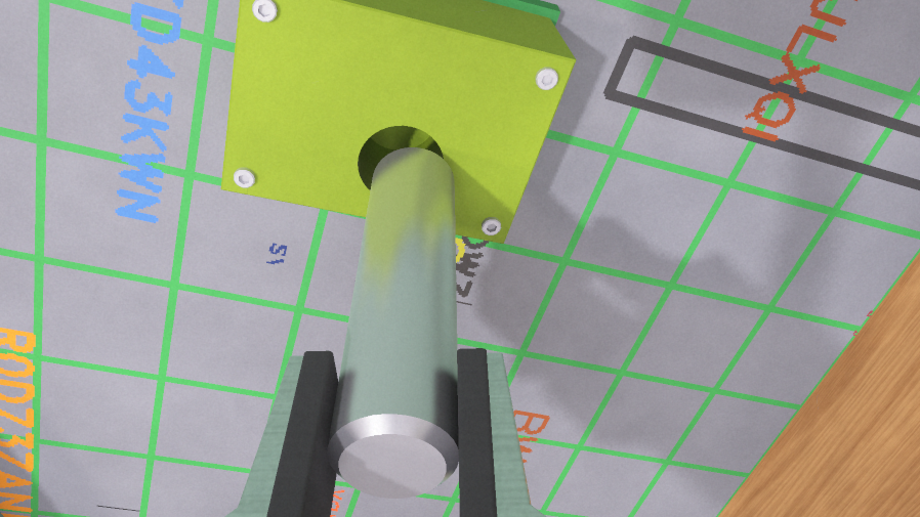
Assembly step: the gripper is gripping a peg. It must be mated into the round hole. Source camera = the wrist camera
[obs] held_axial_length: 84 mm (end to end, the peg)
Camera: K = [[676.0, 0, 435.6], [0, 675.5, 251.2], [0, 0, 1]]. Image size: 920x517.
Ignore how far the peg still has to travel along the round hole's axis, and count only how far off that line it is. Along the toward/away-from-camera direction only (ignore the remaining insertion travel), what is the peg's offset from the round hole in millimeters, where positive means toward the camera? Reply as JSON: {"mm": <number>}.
{"mm": -3.8}
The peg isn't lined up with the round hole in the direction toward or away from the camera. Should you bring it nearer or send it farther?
Nearer
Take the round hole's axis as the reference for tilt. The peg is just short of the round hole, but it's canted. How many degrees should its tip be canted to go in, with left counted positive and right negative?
+4°
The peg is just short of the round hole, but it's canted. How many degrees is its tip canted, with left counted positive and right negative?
-4°
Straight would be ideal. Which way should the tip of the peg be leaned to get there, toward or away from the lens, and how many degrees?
Away from the lens, 2°
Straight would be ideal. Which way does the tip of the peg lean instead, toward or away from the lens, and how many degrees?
Toward the lens, 2°
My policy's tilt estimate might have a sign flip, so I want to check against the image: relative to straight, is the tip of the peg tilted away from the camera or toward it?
The tip is tilted toward the camera.
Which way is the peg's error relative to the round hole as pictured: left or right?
Right
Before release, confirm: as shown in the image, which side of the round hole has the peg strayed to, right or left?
Right
